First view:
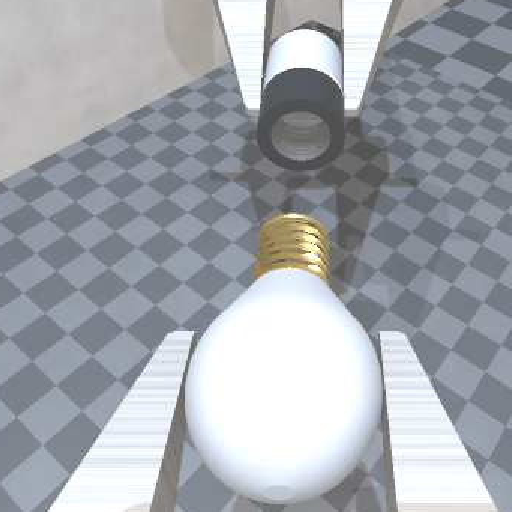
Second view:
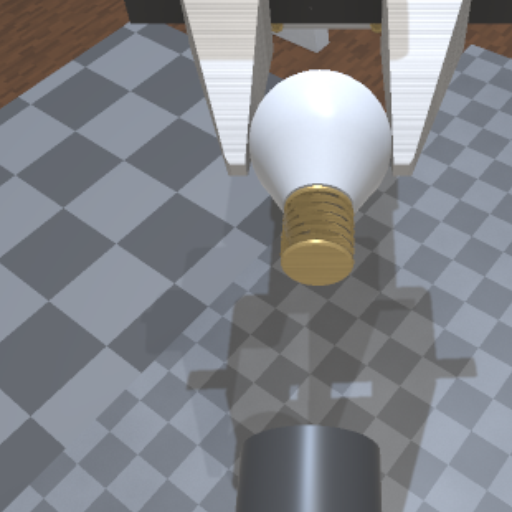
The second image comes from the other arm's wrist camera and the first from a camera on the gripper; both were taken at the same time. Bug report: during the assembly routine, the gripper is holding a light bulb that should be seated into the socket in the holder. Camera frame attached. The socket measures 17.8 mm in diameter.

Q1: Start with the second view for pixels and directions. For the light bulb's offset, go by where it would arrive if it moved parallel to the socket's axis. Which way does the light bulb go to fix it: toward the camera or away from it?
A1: Away from the camera, 2.1 mm.
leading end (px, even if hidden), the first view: (293, 237)
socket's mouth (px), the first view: (300, 136)
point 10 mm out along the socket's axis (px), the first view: (299, 157)
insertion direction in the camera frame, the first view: [-0.01, -0.58, 0.82]
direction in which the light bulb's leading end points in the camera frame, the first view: [-0.01, -0.58, 0.82]
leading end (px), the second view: (317, 266)
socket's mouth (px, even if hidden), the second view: (310, 452)
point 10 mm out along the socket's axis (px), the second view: (312, 404)
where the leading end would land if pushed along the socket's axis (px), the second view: (311, 448)
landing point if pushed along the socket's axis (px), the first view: (300, 131)
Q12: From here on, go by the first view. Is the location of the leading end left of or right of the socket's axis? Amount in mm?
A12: 0.3 mm left
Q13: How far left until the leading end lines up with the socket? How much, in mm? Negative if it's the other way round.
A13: -0.3
